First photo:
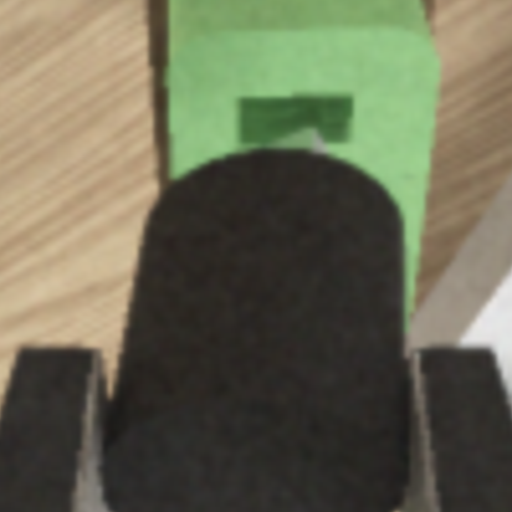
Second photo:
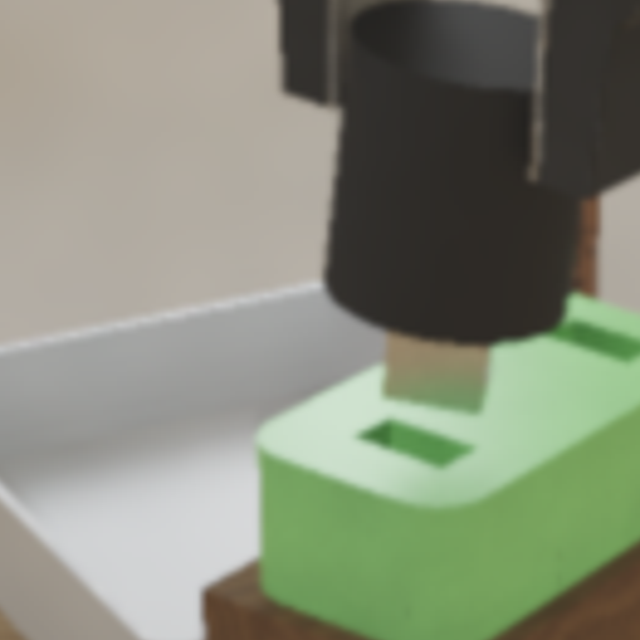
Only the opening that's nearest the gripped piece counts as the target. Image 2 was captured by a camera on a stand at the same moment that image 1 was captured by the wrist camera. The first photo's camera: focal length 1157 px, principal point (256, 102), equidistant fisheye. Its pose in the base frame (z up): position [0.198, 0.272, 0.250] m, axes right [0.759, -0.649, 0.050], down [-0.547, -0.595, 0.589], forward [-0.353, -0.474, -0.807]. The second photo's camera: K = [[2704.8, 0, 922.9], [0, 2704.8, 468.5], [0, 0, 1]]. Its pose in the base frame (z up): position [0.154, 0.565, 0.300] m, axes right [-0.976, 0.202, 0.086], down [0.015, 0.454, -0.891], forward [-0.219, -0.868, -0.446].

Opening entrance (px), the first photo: (294, 120)
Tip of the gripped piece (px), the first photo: (279, 160)
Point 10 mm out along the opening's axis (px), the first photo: (300, 161)
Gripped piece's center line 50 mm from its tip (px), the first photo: (255, 428)
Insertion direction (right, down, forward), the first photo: [-0.05, -0.59, 0.81]
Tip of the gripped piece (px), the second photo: (434, 397)
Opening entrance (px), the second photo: (415, 442)
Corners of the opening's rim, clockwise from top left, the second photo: (350, 437), (389, 416), (479, 447), (441, 469)
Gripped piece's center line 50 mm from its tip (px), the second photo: (469, 99)
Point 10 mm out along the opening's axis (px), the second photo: (415, 384)
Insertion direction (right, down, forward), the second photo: [-0.09, 0.89, 0.45]
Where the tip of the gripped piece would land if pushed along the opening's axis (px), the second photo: (434, 445)
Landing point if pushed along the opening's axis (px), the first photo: (275, 126)
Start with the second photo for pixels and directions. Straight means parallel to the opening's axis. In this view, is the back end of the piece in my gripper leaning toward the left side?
No
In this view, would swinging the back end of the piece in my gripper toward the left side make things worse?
No
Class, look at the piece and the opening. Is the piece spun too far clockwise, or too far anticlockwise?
anticlockwise
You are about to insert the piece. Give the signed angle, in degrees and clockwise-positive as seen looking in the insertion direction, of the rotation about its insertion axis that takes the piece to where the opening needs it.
+28°
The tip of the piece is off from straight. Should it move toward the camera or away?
toward
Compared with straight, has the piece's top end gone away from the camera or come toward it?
Toward
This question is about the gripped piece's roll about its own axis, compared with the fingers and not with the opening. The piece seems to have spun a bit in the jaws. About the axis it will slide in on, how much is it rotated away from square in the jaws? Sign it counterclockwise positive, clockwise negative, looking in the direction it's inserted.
28°
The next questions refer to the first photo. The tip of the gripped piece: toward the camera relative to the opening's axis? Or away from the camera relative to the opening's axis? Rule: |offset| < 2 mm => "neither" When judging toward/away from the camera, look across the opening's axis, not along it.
neither
